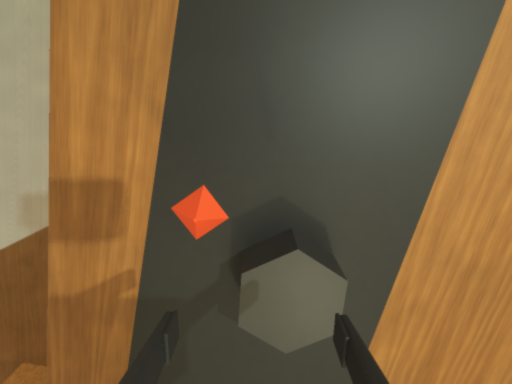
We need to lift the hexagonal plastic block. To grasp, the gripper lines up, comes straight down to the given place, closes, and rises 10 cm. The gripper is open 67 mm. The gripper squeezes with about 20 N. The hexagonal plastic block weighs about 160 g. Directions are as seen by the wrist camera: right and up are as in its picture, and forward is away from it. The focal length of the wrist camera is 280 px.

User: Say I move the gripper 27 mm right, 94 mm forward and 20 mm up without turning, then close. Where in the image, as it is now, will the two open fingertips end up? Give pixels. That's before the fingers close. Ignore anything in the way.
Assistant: (247, 239) and (334, 241)

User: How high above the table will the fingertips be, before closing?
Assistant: 12 mm

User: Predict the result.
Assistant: It slips out as the fingers close.
